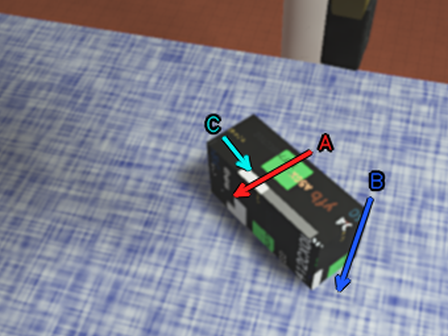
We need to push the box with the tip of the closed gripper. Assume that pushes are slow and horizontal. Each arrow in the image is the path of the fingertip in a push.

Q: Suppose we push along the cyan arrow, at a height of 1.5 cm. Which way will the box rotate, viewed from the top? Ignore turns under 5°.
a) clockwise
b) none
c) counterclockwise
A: b
